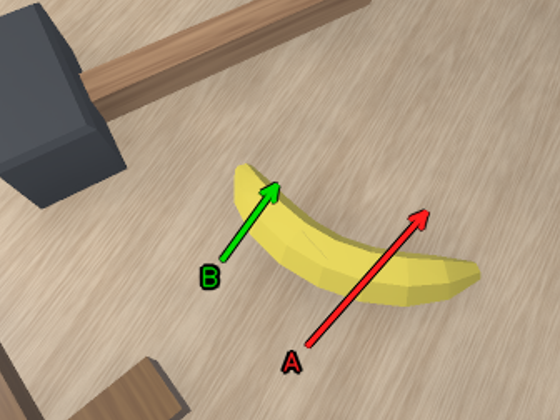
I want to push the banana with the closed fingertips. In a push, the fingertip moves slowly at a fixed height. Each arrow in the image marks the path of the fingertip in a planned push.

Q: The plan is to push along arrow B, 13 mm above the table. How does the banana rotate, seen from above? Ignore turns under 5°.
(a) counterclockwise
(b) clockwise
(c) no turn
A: b
